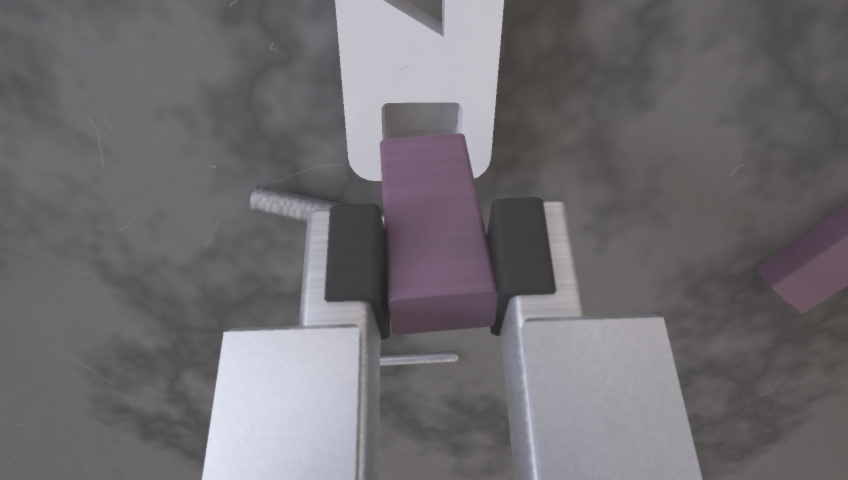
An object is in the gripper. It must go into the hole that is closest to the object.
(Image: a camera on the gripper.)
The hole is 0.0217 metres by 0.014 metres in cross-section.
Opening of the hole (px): (421, 127)
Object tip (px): (422, 156)
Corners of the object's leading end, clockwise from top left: (379, 139), (465, 132), (463, 172), (383, 178)
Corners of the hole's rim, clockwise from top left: (380, 102), (463, 102), (460, 151), (382, 151)
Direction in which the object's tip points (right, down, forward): [-0.08, -0.76, 0.65]
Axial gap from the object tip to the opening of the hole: 2.0 cm
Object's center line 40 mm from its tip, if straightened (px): (424, 253)
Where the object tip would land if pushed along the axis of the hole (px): (422, 124)
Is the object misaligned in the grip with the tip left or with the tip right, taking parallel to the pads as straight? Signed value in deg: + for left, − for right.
4
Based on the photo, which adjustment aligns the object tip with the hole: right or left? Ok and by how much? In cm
0.0 cm
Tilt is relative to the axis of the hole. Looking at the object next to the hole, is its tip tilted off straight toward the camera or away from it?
Its tip is tilted off toward the camera.
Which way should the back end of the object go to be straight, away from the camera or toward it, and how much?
Toward the camera, 14 degrees.
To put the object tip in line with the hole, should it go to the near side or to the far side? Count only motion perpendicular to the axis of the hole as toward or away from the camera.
Far side
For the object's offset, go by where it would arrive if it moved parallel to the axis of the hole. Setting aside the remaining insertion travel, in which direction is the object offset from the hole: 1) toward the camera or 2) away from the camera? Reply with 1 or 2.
1
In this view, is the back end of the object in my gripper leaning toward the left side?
No
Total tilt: 15°
